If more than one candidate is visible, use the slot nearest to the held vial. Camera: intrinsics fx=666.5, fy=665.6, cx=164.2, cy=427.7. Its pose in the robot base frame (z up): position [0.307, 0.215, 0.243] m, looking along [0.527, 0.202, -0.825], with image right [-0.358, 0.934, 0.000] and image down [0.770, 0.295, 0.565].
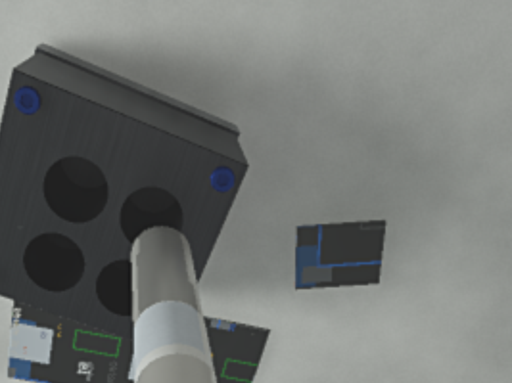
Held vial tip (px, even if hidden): x=160, y=253
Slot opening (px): x=151, y=219
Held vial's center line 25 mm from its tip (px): x=165, y=297
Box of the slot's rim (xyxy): [119, 186, 183, 250]
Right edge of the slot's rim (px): x=183, y=220
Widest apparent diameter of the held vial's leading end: 53 px
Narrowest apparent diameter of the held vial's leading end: 49 px
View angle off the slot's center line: 17.0 degrees
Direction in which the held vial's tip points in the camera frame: [-0.05, -0.63, 0.78]
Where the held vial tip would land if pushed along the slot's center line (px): x=161, y=235

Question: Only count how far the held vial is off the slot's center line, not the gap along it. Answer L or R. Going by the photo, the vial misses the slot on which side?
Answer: R

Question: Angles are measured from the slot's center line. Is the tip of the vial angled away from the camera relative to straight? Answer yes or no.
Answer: no

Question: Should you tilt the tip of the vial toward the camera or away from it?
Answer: away

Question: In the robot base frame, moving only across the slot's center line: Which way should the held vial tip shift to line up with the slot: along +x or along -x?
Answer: -x

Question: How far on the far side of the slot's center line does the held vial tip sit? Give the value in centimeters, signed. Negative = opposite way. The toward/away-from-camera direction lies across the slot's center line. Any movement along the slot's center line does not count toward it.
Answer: 0.46

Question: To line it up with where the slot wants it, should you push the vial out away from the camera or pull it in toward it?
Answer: Pull in

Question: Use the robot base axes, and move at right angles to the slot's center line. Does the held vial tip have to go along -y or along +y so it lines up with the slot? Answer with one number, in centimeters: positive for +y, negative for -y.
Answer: -0.42

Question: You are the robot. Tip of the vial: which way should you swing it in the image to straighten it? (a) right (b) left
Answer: a

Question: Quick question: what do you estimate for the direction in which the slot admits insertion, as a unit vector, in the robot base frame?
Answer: [0.00, 0.00, -1.00]

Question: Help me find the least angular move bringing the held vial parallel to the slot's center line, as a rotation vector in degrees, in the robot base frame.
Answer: [4, -3, 0]

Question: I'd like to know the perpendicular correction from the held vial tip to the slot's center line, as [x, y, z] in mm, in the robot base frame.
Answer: [-3.4, -4.2, 0.0]
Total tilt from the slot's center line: 5.5 degrees
